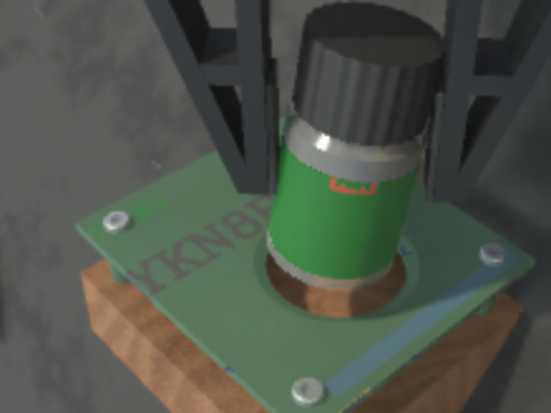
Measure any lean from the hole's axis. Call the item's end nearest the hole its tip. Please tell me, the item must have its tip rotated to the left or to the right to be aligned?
To the right.
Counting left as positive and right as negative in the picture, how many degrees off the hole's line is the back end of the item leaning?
-6°
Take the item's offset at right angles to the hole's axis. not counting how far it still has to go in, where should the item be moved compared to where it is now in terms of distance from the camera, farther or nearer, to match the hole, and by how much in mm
farther, 6.0 mm
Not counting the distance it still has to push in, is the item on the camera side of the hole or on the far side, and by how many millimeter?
On the camera side, 6.0 mm.
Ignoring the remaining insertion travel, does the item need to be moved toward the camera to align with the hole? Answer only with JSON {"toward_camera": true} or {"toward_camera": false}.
{"toward_camera": false}
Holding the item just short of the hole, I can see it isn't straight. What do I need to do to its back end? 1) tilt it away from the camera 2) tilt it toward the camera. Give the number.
2
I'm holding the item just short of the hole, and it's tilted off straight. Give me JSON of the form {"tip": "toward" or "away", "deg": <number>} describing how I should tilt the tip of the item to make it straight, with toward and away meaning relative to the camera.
{"tip": "away", "deg": 3}
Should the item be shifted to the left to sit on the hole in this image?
No
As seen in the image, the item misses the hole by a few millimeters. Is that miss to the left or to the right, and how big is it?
To the left, 1.4 mm
